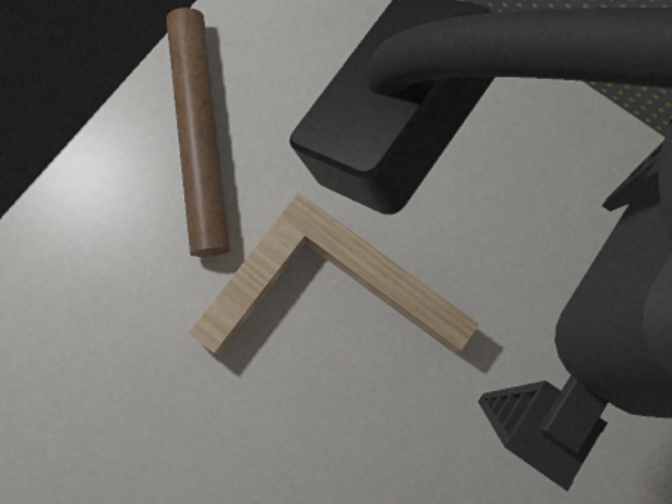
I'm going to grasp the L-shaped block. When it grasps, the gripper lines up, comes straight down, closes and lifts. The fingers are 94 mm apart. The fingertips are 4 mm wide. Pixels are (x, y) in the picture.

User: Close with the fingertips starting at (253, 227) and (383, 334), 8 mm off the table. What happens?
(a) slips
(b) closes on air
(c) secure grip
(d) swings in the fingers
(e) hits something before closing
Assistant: c
